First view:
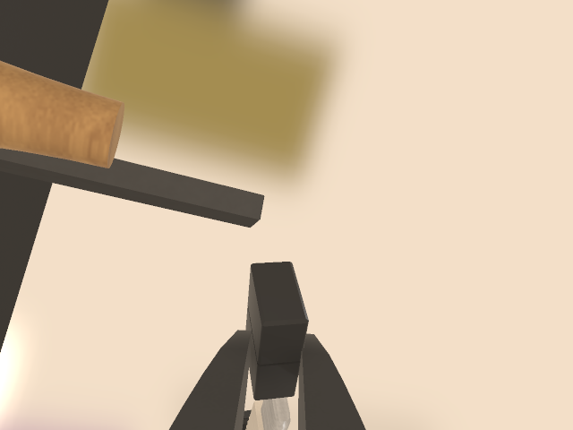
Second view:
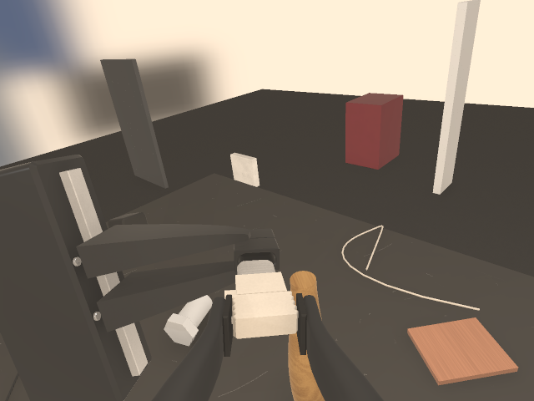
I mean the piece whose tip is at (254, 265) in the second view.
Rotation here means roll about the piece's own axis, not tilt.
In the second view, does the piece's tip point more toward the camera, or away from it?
Away
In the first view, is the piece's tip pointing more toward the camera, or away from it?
Toward
